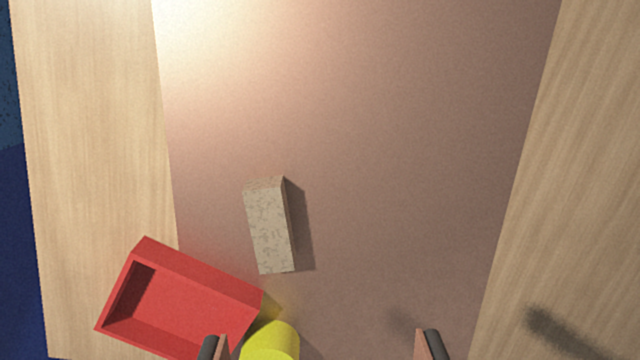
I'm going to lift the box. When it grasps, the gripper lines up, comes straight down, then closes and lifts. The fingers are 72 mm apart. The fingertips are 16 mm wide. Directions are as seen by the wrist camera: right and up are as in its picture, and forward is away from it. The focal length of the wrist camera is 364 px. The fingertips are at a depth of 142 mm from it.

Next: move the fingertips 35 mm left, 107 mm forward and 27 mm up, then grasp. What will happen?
It's held firmly, and lifts cleanly.

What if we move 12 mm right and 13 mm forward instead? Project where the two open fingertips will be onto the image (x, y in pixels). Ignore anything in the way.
(265, 333) and (434, 329)

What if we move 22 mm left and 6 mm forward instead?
(179, 341) and (356, 336)

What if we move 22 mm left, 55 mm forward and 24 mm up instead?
(213, 256) and (347, 253)

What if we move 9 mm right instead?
(253, 348) and (437, 343)
